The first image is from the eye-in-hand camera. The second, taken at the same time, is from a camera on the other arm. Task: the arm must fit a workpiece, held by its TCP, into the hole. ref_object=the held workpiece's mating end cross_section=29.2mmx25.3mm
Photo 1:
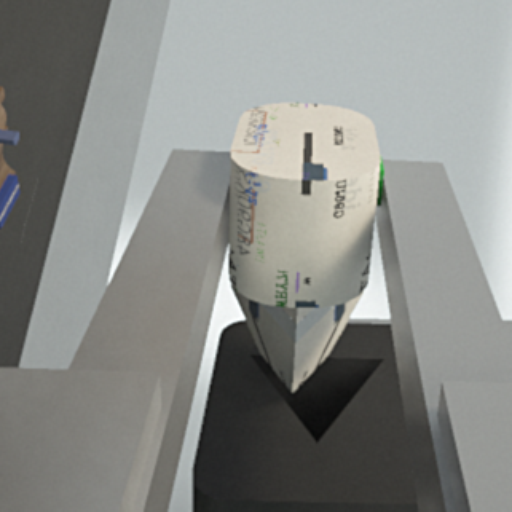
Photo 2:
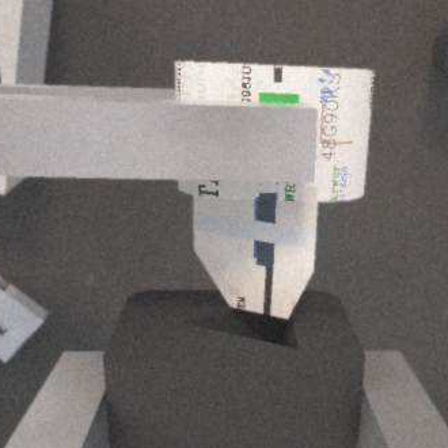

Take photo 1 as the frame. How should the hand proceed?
Shift the workpiece 5.2 mm right and 2.8 mm to the near side. Then guide it straight in.
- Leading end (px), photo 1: [293, 366]
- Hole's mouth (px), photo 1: [317, 383]
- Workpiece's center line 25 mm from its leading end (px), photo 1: [299, 263]
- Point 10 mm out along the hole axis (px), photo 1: [320, 343]
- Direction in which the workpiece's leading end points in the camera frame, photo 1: [-0.08, 0.94, 0.34]
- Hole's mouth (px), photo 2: [255, 322]
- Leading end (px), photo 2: [266, 306]
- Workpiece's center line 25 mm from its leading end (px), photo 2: [270, 200]
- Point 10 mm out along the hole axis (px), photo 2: [255, 280]
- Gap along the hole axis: 1.8 mm
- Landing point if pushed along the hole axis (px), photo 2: [266, 314]
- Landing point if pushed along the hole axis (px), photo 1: [293, 373]
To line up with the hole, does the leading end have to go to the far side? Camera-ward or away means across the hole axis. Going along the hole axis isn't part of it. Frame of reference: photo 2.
No
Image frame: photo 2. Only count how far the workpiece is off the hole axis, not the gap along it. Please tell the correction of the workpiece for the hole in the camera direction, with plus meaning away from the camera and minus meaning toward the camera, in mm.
-5.3 mm
